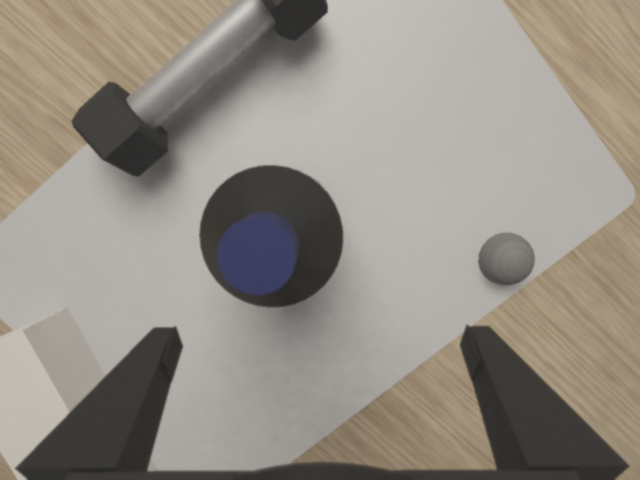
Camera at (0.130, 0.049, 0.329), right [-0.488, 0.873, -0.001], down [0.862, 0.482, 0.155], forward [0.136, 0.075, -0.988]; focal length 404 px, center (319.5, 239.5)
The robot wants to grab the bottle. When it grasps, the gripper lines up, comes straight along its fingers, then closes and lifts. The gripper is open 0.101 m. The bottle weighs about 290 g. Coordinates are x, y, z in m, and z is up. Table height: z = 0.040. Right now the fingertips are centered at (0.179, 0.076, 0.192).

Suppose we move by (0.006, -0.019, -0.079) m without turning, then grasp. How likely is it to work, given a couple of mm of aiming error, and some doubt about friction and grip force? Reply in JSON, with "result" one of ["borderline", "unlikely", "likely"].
{"result": "borderline"}

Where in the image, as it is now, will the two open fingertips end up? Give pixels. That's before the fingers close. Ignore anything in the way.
(193, 273) and (377, 272)

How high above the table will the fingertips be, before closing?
0.072 m

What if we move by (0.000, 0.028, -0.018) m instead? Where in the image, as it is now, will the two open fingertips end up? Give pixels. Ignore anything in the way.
(258, 350) and (505, 349)

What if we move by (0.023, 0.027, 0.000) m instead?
(217, 420) and (490, 419)

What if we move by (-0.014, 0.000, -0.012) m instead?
(207, 293) and (471, 291)

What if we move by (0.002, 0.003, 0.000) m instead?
(185, 345) and (467, 344)

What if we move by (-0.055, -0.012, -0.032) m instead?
(239, 183) and (482, 182)

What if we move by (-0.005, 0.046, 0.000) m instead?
(299, 383) and (576, 382)

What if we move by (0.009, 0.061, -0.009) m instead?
(315, 419) and (572, 417)

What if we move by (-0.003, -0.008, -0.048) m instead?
(201, 283) and (414, 282)
